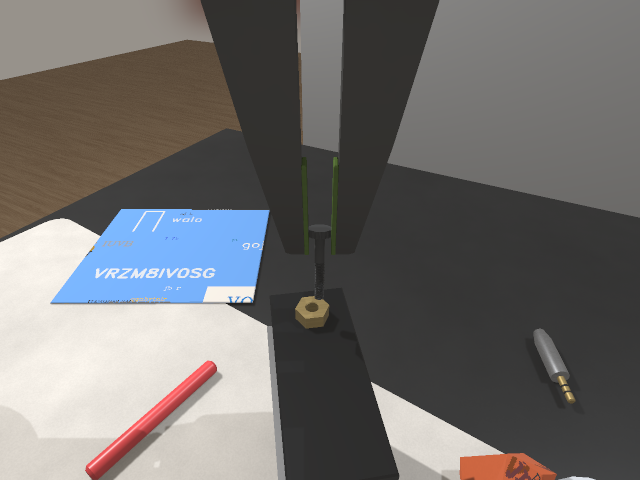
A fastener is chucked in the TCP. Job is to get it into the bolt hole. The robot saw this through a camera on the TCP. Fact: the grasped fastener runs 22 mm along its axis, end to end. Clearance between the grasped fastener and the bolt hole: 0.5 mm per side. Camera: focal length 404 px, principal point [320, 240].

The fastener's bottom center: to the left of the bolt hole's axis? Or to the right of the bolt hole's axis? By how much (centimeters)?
0.21 cm right

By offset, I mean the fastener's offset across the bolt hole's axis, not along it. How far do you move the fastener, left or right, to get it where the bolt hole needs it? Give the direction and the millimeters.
2.1 mm left

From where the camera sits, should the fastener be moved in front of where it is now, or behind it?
behind

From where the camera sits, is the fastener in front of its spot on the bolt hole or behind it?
in front

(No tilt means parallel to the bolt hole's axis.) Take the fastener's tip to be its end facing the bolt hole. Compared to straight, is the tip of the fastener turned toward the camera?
Yes

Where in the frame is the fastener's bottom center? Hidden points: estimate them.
[319, 297]

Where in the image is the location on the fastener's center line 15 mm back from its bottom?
[319, 251]

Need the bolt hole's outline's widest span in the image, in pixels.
13

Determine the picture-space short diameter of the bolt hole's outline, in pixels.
9

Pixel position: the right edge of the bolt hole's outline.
[318, 306]

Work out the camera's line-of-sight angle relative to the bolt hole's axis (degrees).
45.1

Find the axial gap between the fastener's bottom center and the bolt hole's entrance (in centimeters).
0.59

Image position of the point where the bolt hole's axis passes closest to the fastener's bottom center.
[312, 293]

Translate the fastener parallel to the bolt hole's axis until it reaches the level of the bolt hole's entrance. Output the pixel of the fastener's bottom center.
[319, 311]

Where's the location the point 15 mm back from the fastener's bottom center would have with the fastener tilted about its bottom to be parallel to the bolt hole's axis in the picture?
[319, 258]
